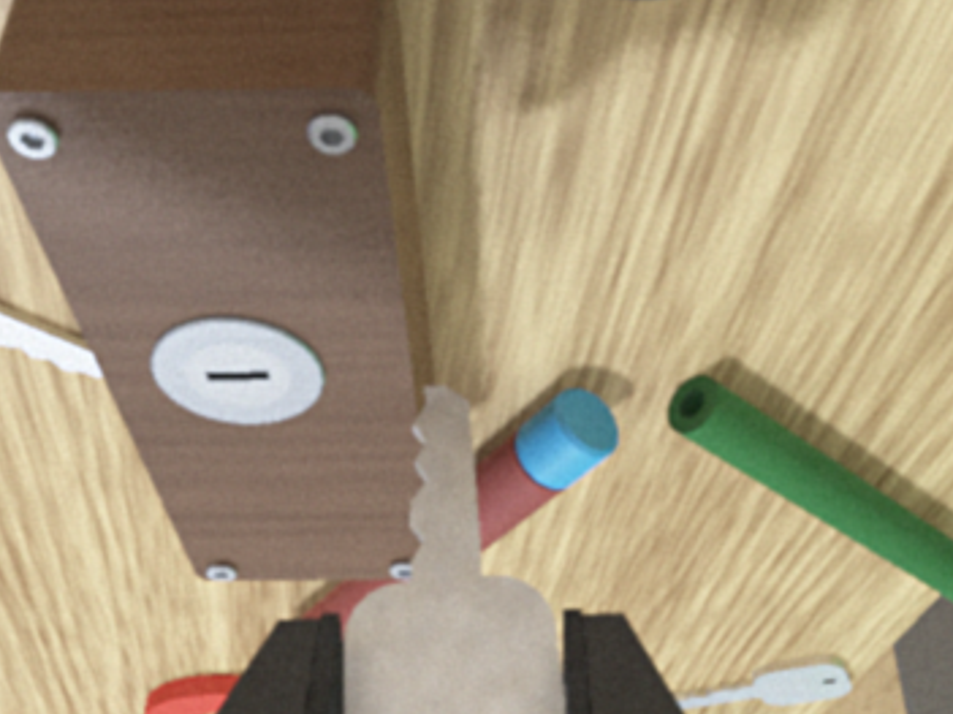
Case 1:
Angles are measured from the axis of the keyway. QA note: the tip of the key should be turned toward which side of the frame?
Right
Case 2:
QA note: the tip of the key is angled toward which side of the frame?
Left
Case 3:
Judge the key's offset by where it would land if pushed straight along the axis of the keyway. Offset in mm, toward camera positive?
9.3 mm
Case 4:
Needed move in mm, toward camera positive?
-9.3 mm
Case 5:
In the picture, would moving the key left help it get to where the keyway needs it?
Yes
